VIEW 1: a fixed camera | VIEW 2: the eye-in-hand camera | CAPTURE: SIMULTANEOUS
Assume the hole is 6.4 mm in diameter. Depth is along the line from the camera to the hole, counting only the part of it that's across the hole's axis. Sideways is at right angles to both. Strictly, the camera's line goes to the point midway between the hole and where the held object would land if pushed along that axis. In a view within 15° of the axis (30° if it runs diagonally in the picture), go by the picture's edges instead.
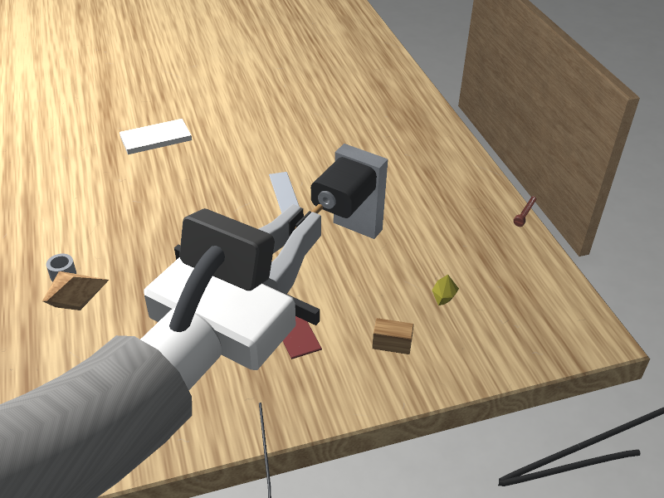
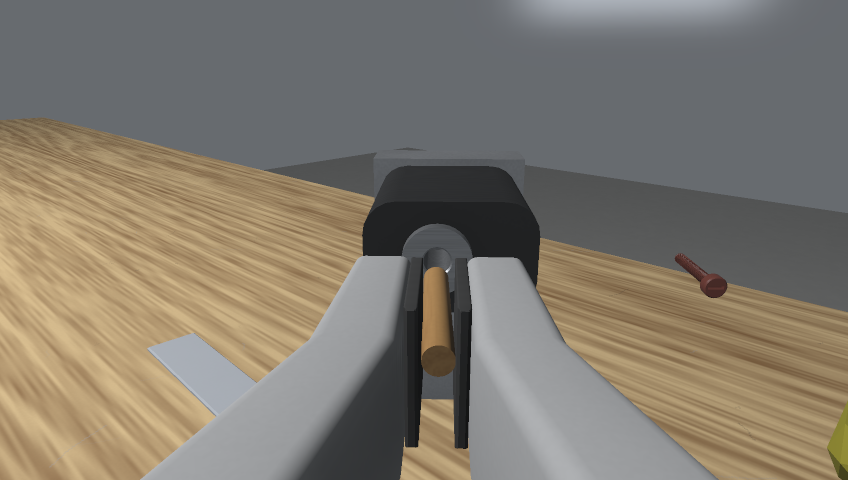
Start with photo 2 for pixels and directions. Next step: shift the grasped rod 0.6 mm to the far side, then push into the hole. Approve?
No. That move goes the wrong way. Tilt the grasped rod's tail end 2° to the far side, pivoting on its tip. Move the grasped rod 0.6 mm to the near side. Then slide it straight in.
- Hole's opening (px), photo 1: (325, 200)
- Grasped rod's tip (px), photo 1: (320, 206)
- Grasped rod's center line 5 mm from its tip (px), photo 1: (317, 209)
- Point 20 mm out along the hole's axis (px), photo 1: (313, 213)
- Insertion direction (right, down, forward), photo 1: [0.51, -0.57, 0.64]
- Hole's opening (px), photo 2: (437, 261)
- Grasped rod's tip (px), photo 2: (436, 278)
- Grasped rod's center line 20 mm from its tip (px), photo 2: (437, 315)
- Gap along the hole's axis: 9.0 mm
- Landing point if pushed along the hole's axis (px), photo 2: (436, 264)
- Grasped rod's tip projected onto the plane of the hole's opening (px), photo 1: (325, 201)
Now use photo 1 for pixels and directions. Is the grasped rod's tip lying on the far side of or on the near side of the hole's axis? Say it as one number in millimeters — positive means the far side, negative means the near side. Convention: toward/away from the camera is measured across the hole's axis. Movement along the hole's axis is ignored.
0.6
